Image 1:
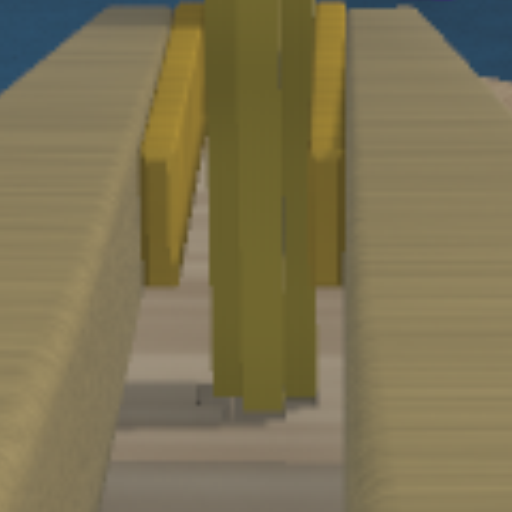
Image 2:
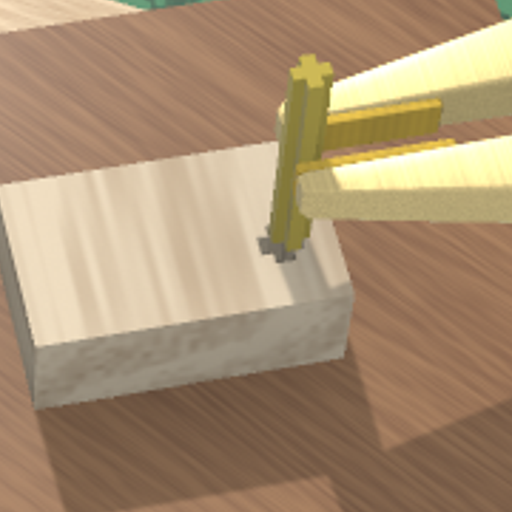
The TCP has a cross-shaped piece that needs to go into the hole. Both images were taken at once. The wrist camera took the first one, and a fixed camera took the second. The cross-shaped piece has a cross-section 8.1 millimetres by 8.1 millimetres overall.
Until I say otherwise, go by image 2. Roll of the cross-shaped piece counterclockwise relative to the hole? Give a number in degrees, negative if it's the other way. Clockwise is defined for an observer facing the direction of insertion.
0
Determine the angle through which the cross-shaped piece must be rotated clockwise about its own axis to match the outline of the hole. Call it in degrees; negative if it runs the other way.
0
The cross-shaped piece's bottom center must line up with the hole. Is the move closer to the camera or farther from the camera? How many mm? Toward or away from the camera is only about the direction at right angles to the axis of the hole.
1.4 mm closer
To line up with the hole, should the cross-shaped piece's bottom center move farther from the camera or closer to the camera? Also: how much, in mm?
1.4 mm closer
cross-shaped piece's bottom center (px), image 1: (265,389)
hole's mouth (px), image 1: (255,392)
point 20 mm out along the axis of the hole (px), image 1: (252,157)
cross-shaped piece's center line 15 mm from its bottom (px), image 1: (262,213)
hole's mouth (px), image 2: (281,242)
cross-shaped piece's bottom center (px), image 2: (288,235)
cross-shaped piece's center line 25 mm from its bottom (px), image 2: (298,163)
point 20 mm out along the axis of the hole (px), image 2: (288,186)
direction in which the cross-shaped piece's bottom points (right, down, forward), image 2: [-0.04, 0.50, 0.86]
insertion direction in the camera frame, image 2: [-0.04, 0.50, 0.86]
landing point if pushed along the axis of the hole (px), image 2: (288,238)
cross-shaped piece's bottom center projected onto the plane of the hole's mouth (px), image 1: (265,402)
